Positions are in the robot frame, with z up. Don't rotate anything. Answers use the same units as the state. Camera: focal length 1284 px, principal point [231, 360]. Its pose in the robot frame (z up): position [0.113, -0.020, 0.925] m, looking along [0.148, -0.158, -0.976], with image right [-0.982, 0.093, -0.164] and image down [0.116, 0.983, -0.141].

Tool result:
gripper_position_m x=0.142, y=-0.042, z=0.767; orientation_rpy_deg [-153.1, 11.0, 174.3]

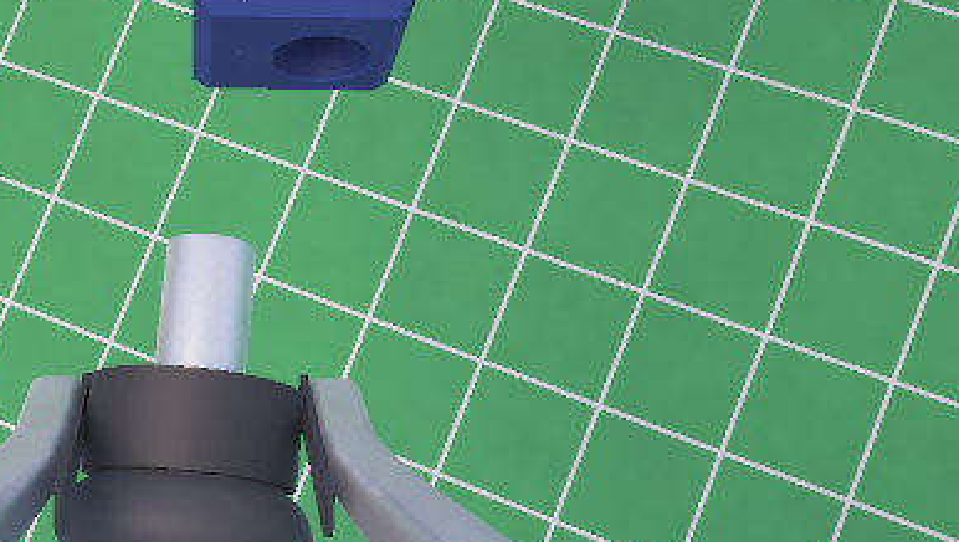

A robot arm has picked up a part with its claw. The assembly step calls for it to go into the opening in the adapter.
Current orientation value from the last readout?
[-153.1, 11.0, 174.3]

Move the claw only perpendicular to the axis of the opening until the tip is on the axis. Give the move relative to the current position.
x=-0.014, y=0.001, z=-0.002
